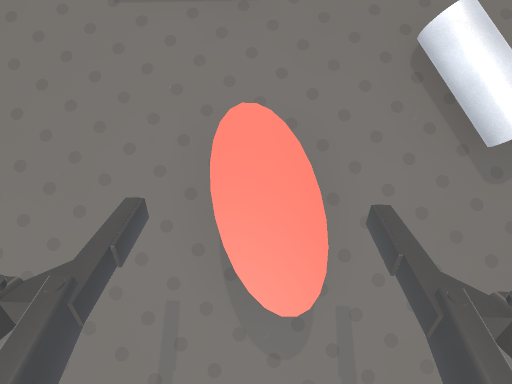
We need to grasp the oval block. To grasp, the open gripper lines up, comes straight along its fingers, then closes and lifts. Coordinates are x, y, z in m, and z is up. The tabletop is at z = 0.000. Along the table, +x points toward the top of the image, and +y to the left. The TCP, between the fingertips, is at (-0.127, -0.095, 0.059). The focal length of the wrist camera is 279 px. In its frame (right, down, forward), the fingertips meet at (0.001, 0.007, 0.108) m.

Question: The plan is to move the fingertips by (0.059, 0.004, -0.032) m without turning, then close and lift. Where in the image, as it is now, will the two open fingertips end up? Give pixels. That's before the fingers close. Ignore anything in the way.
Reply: (167, 100) and (330, 105)

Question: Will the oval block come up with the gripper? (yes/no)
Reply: no
